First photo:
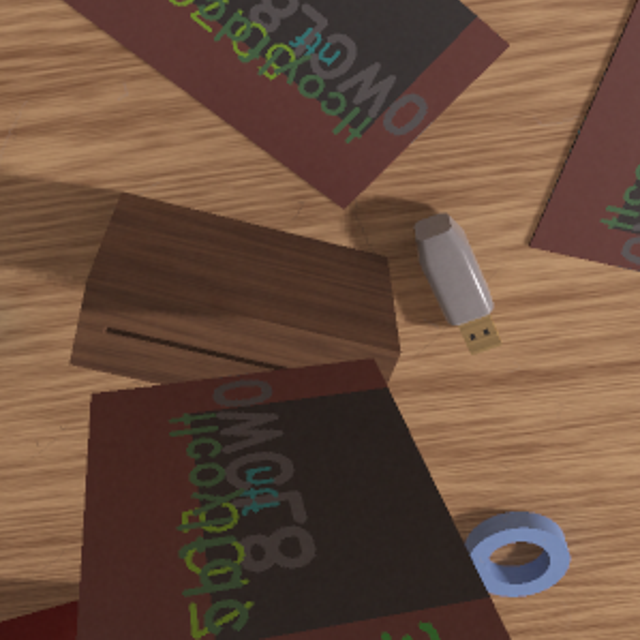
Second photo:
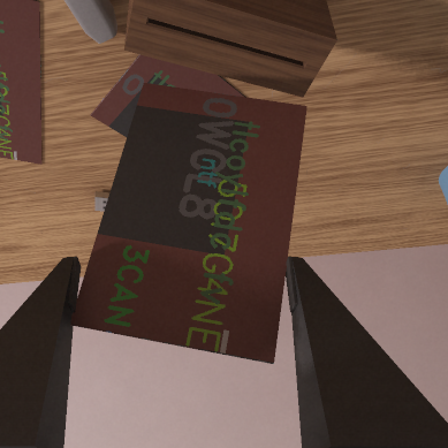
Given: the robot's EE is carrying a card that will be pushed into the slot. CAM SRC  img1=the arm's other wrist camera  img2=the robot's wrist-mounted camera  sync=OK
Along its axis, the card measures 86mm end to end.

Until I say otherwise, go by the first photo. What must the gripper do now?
Tilt the card's rear end 11° to the left and 9° further from the camera, pivoting on its leading end. Twist it 16° clockwise, as seen from its rear end. Move the card 0.001 m to the left and 0.008 m further from the camera. Then guide it straight in.

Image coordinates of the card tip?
[236, 376]

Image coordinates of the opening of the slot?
[234, 360]

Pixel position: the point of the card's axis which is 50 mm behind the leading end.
[280, 584]

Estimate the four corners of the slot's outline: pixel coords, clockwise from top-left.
[111, 329], [354, 384], [352, 389], [109, 334]

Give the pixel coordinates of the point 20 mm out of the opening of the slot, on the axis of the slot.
[226, 430]

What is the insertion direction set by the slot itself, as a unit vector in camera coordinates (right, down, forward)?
[0.00, -0.45, 0.89]

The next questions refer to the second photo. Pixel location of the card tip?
[224, 94]

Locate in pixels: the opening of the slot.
[229, 44]

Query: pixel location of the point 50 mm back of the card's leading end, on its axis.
[195, 225]

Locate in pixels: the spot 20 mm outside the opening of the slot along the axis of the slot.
[233, 83]

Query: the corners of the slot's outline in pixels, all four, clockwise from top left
[152, 20], [302, 62], [300, 66], [151, 24]

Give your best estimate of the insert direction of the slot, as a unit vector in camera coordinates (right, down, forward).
[0.00, -0.87, 0.49]

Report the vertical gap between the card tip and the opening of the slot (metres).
0.014 m

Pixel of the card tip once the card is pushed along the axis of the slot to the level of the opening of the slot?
[222, 67]

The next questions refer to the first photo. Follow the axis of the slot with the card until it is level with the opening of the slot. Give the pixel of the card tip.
[241, 328]

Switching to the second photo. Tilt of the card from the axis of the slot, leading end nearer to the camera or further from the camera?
nearer

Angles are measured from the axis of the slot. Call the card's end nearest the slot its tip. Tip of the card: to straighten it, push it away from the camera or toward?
Away

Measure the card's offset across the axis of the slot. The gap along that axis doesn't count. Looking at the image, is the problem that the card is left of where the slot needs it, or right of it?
It's left of it.
